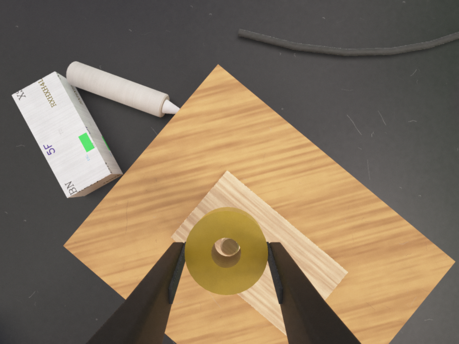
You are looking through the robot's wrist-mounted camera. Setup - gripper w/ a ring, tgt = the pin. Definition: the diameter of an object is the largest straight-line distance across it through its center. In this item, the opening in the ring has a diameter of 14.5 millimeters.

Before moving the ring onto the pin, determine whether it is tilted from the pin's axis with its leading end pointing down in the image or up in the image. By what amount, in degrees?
0 deg

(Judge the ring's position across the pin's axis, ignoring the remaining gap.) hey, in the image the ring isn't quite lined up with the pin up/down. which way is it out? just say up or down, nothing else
up

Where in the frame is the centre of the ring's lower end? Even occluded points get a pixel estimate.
(227, 243)

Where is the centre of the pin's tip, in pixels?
(229, 246)

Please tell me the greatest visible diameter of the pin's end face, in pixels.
16

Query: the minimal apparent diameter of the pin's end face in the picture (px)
15

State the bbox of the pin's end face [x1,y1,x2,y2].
[222, 238, 237, 254]

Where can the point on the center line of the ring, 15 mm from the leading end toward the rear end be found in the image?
(226, 249)

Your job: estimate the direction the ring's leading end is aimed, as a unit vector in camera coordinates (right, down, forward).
[0.03, 0.03, 1.00]

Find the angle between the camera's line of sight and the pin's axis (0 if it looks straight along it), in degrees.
13

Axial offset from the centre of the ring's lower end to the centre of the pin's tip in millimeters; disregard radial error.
Can't tell exactly from nearly end-on: roughly 4 to 22 mm. A look from the side would help.

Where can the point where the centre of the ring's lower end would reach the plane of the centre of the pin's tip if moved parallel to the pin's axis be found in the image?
(227, 240)

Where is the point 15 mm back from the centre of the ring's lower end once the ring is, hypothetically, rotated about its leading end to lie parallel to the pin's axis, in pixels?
(227, 249)
